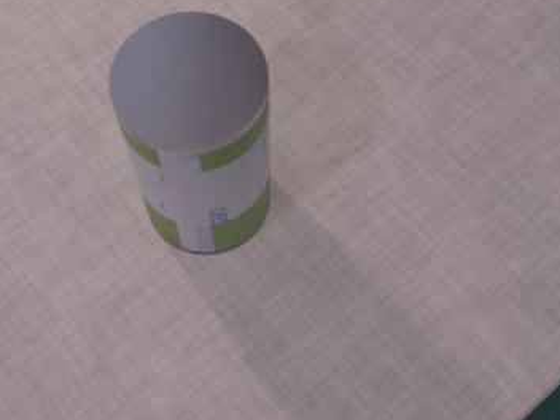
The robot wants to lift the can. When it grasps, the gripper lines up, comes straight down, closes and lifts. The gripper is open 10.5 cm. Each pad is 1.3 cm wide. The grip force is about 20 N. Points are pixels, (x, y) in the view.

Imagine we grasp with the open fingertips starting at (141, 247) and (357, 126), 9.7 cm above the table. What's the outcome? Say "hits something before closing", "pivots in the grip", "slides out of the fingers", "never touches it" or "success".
never touches it
